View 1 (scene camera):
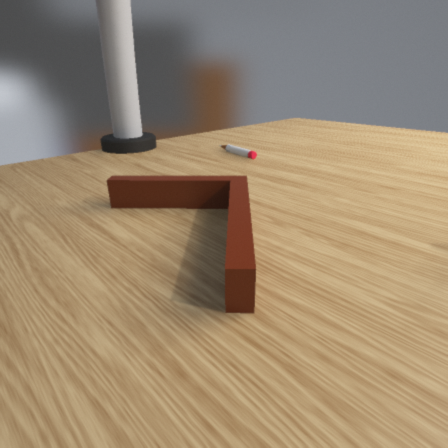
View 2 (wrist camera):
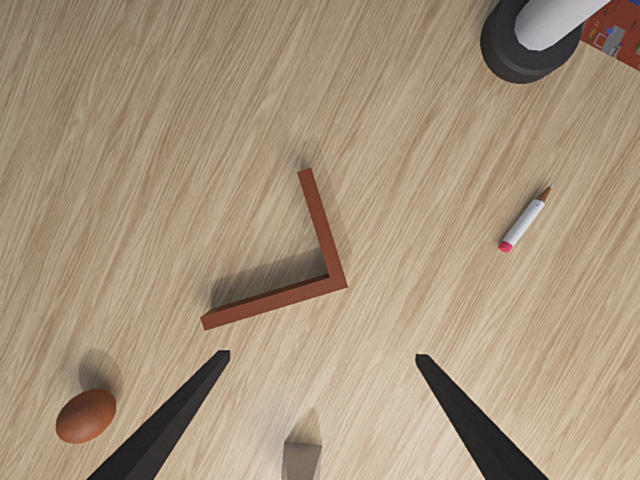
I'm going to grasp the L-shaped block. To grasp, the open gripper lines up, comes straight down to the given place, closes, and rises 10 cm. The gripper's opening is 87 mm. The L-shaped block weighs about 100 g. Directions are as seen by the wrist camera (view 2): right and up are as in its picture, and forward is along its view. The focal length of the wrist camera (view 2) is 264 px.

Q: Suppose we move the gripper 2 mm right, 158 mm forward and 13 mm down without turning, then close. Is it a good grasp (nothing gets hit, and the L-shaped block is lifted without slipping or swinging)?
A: No.
